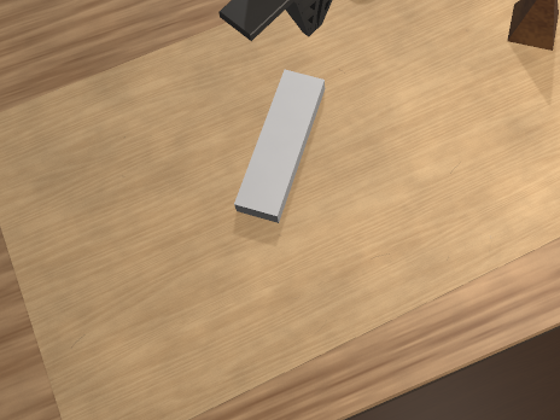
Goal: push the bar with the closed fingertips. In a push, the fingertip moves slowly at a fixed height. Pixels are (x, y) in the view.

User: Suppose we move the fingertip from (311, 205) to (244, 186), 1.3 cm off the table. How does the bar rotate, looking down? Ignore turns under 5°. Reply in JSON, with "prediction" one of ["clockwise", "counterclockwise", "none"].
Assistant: {"prediction": "clockwise"}

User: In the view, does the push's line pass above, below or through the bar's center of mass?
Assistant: Below it

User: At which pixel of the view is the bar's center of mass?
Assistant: (281, 143)

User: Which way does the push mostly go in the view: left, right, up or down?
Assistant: left
